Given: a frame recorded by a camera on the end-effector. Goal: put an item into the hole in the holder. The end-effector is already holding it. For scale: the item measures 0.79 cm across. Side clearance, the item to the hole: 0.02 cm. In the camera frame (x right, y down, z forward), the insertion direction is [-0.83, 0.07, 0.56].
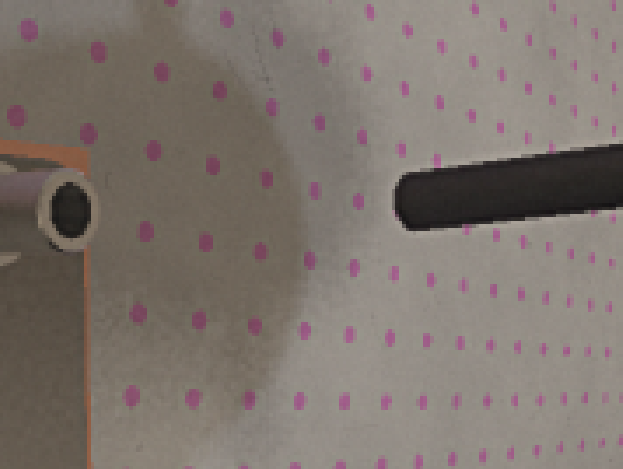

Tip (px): (403, 203)
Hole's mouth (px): (71, 210)
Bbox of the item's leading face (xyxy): [393, 182, 412, 224]
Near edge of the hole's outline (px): (50, 211)
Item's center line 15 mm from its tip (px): (508, 189)
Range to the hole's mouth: 14.9 cm
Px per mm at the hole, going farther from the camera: 5.0
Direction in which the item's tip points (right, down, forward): [-0.85, 0.13, 0.51]
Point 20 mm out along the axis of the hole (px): (173, 206)
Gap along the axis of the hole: 45 mm
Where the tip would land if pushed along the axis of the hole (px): (151, 213)
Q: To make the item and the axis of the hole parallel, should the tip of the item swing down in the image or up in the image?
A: Up
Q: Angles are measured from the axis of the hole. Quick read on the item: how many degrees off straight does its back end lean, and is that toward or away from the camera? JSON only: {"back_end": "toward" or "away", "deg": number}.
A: {"back_end": "away", "deg": 3}
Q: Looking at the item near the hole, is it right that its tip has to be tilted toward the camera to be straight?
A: No
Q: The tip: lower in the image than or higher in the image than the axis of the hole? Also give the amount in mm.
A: 1 mm lower
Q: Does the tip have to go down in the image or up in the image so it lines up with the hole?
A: Up
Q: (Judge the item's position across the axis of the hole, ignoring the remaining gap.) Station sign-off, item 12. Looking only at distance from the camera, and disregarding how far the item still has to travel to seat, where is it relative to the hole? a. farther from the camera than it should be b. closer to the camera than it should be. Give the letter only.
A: a
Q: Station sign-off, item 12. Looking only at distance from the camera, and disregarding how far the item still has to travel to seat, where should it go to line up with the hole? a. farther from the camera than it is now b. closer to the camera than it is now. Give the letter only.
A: b
